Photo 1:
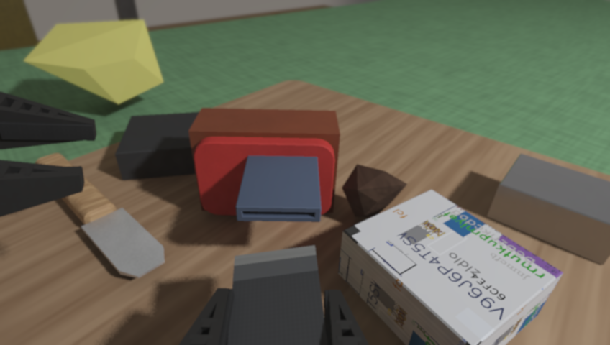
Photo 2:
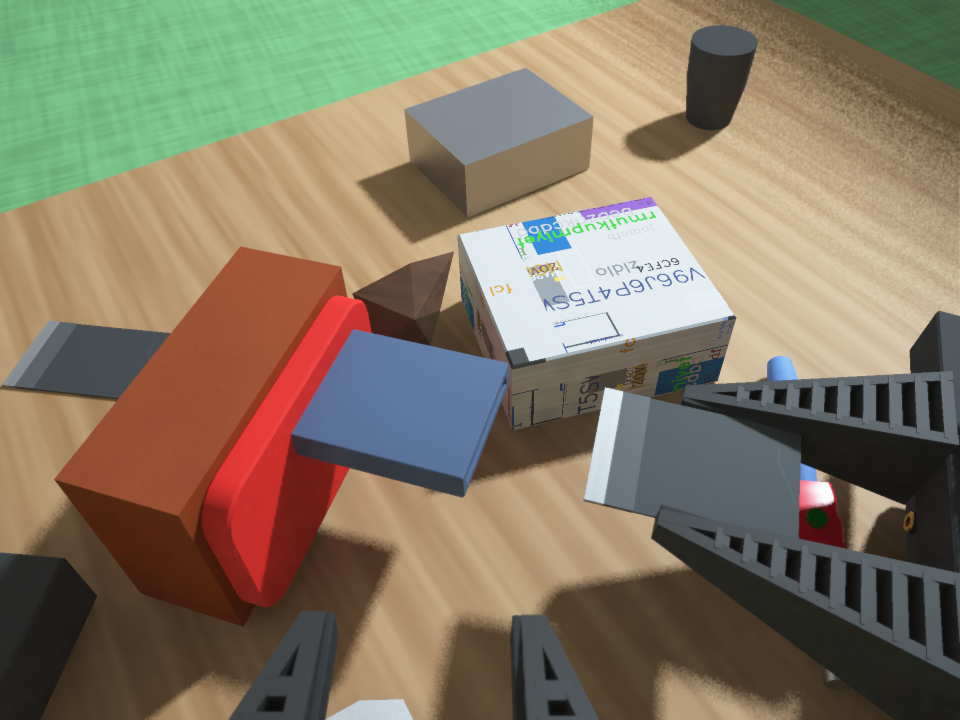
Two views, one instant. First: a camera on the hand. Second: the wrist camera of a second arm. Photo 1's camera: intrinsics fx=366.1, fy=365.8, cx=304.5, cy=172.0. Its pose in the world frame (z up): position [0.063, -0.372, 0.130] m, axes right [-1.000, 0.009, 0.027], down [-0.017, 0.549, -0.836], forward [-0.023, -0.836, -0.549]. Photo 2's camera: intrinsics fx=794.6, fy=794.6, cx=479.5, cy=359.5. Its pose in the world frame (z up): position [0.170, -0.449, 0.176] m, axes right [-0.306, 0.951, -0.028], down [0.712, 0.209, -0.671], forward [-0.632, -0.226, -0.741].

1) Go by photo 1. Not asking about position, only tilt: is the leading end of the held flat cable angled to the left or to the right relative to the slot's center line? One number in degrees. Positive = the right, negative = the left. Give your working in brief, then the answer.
Leading end at (275, 251)
30 mm back along its center line: (276, 339)
If it were straight, that would be at (268, 333)
The difference has a component of 9.1 px to the right
At about 3.72 px/mm, that's 9.1 / 3.72 = 2.4 mm
Its tail end leans asin(2.4 / 30) = 5° that way, so its leading end points to the left
Final answer: -5

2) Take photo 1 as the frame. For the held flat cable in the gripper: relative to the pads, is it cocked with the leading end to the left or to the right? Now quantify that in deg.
5° left

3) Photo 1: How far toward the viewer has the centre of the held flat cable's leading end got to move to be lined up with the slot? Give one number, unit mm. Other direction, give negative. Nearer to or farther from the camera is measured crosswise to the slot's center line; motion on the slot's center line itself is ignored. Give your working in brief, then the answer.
Photo 1: leading end at (275, 251), slot at (278, 214)
Photo 2: leading end at (594, 442), slot at (487, 427)
Let g be the gap along the axis, d the offset away from photo 1's camera, and s the offset to the right in photo 1
s ≈ -0.2 mm
In photo 1 it looks 12.3 mm out along the axis: 0.64 g + 0.77 d = 12.3
In photo 2 it looks 22.6 mm out along the axis: 0.98 g + 0.15 d + 0.13 s = 22.6
Solving: g = 23.7 mm, d = -3.7 mm
Final answer: -3.7

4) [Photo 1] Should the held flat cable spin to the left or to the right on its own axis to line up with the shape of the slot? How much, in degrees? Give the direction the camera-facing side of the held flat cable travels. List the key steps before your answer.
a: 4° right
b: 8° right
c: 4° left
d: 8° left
Across its leading end, its midline runs from (235, 256) to (314, 246)
Matched to the slot, that would run from (234, 253) to (314, 249)
So it's rolled about 8° to the left
Final answer: b

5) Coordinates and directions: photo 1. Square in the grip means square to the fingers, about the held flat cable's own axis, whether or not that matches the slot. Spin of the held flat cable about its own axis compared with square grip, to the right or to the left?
Left

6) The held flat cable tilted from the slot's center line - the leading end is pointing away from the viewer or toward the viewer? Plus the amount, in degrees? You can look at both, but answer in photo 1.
5° toward

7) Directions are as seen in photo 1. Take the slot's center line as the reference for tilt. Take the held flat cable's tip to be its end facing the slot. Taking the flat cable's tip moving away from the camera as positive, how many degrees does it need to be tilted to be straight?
5°
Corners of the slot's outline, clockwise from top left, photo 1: (242, 211), (314, 212), (314, 217), (242, 216)
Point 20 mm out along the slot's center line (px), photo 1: (275, 251)
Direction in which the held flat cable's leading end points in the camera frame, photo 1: [-0.08, -0.63, 0.78]
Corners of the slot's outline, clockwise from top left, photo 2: (505, 377), (505, 384), (467, 482), (466, 476)
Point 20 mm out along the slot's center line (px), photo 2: (576, 449)
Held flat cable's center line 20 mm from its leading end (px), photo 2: (689, 464)
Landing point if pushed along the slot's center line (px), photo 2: (487, 416)
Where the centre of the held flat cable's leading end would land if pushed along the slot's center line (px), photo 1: (278, 207)

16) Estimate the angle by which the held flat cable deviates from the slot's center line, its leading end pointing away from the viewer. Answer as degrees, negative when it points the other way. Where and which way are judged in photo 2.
-7

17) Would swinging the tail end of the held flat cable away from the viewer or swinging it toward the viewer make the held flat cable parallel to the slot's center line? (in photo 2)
Toward
